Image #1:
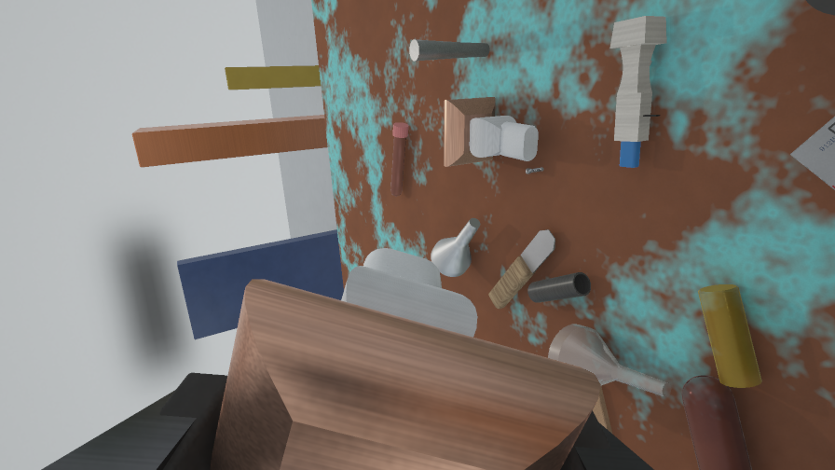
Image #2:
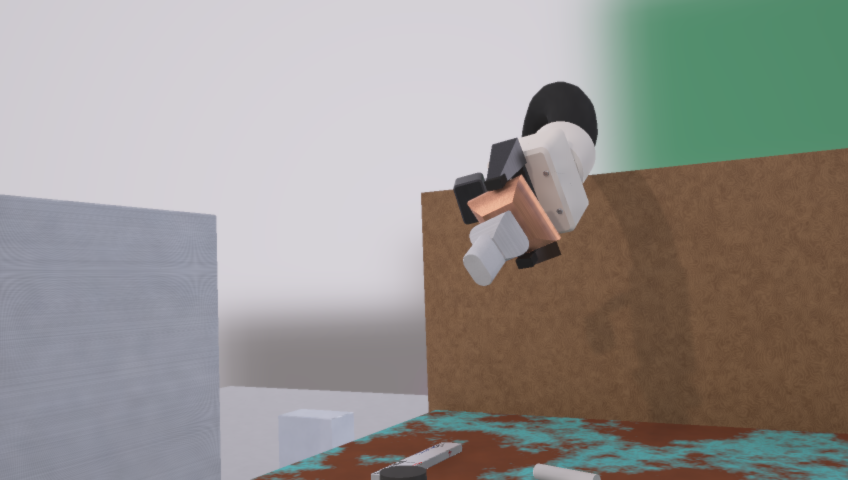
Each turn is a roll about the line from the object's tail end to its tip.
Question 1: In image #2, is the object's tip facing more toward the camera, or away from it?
Toward
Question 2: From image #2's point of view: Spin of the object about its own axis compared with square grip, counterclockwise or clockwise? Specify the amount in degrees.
12.0° counterclockwise
